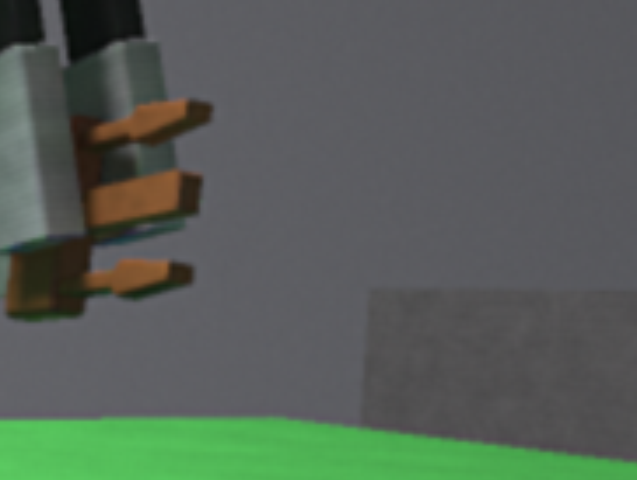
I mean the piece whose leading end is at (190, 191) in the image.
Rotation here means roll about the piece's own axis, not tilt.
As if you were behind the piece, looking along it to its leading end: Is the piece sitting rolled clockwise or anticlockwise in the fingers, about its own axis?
Anticlockwise
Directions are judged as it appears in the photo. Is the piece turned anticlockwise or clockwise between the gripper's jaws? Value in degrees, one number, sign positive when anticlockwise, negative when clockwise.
-13
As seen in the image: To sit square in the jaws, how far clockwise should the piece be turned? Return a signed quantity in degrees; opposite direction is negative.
-13
